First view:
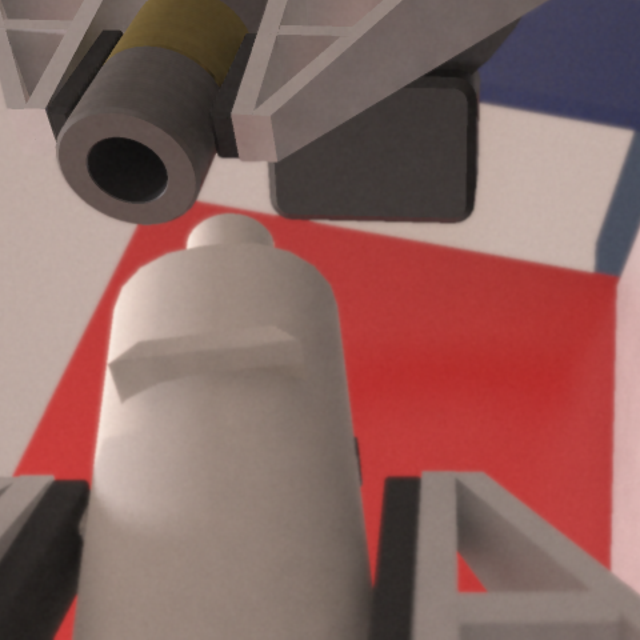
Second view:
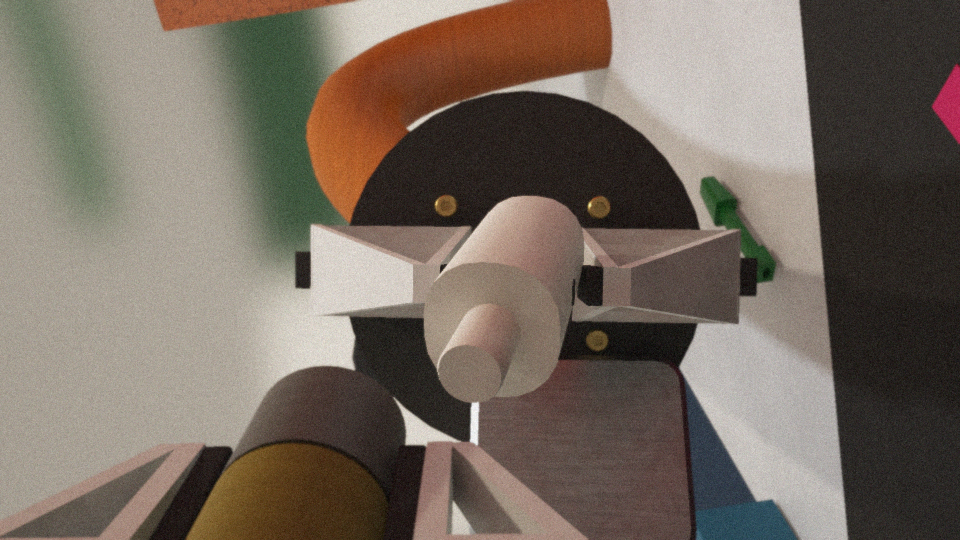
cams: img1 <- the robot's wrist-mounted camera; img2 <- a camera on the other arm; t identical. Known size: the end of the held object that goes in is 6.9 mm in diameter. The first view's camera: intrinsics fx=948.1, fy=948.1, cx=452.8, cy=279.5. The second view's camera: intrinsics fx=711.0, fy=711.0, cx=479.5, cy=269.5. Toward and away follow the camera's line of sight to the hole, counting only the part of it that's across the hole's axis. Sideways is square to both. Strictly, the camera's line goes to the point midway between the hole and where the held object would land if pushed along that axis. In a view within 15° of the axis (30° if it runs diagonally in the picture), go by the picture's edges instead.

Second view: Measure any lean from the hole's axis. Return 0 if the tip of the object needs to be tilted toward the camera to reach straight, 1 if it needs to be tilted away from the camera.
0
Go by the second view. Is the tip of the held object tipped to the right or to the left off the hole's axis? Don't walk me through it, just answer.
left
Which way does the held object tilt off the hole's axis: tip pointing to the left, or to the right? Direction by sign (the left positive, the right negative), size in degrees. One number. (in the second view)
13
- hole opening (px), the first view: [127, 171]
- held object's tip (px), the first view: [231, 245]
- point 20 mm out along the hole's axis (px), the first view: [44, 327]
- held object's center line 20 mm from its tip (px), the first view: [232, 436]
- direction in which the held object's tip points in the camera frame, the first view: [-0.17, -0.66, 0.73]
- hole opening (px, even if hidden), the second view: [332, 429]
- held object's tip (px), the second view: [469, 374]
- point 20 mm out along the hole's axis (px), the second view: [366, 330]
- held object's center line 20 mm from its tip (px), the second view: [507, 298]
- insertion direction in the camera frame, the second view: [0.00, 0.35, -0.94]
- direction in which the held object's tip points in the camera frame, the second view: [-0.22, 0.34, -0.91]
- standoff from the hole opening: 10.2 mm
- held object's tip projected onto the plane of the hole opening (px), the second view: [467, 431]
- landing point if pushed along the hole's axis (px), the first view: [257, 172]
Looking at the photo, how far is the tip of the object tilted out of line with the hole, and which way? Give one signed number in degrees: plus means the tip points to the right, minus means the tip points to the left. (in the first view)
-11°
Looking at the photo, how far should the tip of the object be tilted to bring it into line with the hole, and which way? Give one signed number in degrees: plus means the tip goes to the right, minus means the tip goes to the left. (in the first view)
11°
